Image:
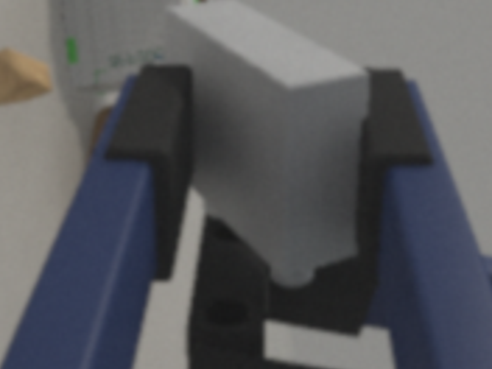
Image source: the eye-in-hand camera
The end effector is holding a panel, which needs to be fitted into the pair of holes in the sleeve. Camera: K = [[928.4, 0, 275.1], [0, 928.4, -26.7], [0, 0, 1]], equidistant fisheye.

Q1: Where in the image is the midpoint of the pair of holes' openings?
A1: (231, 266)

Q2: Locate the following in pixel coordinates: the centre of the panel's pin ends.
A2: (254, 242)

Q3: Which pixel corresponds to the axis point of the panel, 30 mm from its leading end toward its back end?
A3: (256, 75)

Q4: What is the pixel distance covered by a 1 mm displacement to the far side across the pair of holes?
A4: 3.2

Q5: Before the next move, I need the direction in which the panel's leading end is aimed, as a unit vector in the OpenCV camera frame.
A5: [-0.02, 0.97, 0.25]

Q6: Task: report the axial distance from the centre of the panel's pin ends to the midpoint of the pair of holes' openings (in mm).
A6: 1.9 mm

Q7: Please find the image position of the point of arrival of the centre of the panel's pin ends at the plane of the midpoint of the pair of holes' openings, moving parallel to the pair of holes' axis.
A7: (254, 252)

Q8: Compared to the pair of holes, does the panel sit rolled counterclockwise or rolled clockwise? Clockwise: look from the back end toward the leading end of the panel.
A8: counterclockwise

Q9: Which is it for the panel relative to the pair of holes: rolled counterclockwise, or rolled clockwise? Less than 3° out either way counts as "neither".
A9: counterclockwise

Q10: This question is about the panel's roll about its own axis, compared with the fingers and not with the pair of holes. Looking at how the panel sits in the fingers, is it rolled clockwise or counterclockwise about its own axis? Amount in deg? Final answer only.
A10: counterclockwise, 30.0°

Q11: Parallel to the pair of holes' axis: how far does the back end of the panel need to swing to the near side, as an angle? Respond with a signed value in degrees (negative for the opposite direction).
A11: 0.0

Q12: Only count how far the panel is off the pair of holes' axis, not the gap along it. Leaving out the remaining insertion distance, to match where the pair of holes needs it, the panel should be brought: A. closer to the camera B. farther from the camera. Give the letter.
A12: A

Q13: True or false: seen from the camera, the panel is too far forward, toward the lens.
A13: False
